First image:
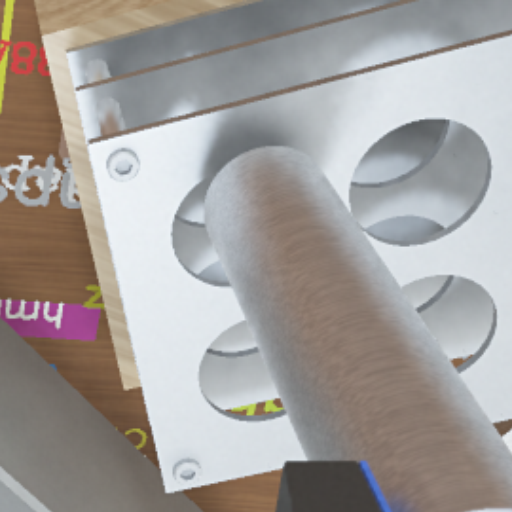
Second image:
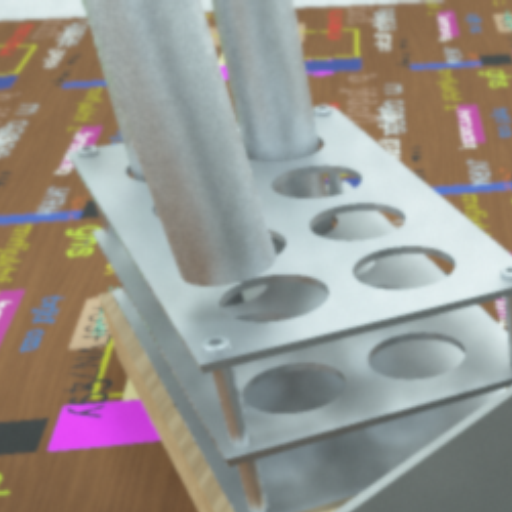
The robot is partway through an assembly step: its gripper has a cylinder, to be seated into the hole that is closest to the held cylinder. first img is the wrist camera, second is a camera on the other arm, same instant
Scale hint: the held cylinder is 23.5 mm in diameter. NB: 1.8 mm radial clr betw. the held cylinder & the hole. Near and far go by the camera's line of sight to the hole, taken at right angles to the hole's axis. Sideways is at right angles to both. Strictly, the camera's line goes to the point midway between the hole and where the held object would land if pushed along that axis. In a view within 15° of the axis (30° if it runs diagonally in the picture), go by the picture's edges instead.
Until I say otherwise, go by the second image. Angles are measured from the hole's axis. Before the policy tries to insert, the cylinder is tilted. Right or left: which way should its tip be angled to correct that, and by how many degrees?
Left, 4 degrees
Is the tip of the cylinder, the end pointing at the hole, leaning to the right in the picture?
Yes
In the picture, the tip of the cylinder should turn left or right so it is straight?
left
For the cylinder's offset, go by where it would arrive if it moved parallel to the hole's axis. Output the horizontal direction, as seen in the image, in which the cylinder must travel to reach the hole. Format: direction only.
right
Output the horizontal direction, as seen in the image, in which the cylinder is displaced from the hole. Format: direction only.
left
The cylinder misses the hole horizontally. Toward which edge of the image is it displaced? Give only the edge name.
left
